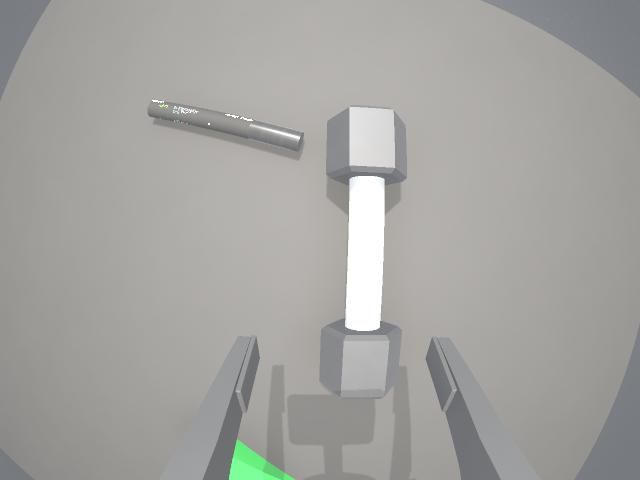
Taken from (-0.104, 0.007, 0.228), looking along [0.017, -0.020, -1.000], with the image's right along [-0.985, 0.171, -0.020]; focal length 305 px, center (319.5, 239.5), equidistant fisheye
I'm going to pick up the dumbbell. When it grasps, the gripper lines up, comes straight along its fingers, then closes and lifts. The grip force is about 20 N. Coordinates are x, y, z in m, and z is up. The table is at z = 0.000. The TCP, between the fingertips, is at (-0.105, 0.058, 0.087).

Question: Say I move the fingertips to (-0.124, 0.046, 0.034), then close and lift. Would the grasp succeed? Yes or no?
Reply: No
